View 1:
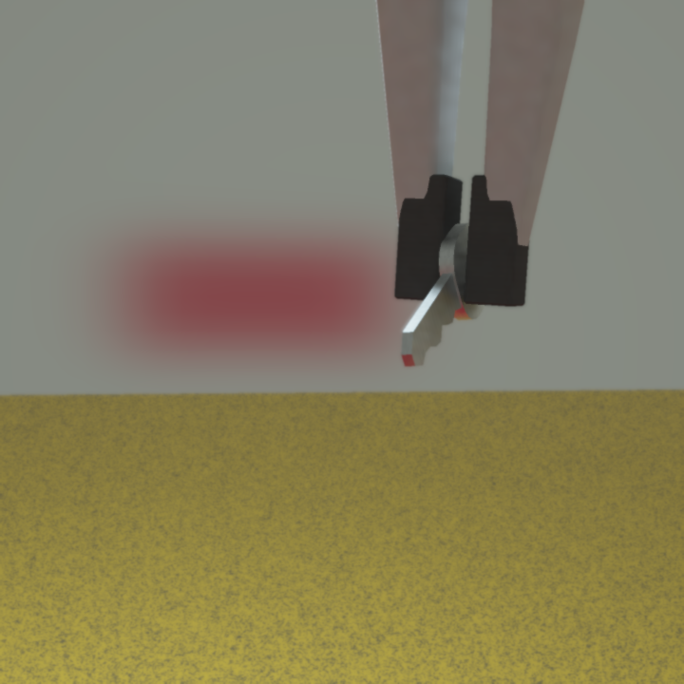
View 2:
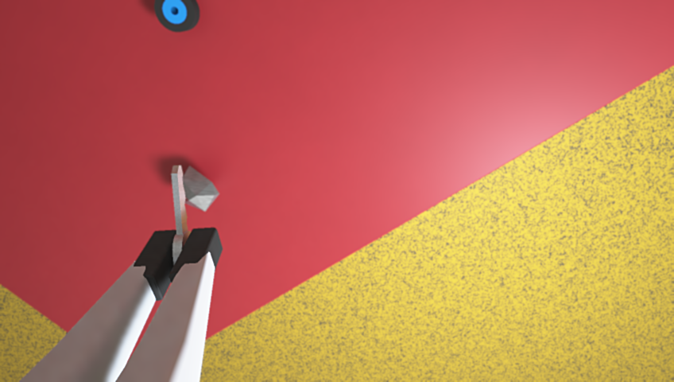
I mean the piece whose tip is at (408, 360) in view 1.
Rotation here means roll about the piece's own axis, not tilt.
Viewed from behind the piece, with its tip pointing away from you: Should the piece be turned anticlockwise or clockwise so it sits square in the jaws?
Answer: Anticlockwise
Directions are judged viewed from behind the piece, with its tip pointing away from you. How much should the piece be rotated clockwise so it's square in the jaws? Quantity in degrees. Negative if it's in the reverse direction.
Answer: -8.8
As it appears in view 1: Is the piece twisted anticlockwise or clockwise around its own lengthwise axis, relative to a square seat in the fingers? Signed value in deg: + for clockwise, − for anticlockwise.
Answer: -8.8
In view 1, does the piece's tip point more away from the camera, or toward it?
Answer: Toward
